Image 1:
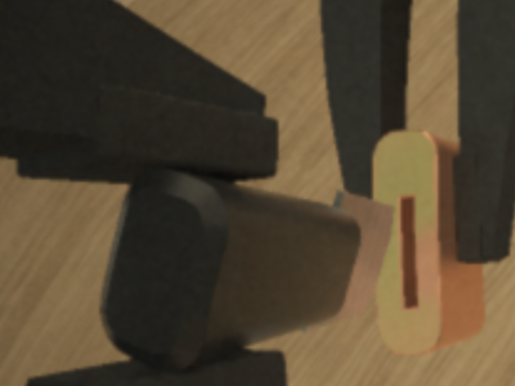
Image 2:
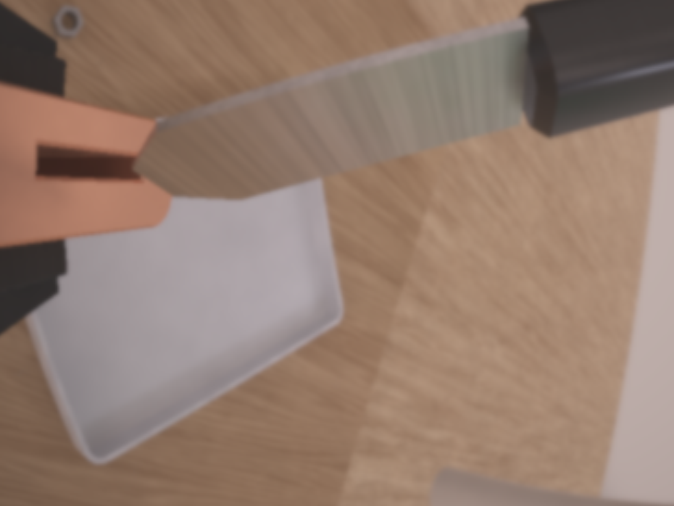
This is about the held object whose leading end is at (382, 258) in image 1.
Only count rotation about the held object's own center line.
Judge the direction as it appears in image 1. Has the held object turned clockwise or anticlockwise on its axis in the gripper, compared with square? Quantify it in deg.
clockwise, 20°
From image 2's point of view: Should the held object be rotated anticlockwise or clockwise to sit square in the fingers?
anticlockwise
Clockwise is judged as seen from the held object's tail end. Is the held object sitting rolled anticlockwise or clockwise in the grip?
clockwise
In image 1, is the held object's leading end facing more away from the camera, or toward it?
away
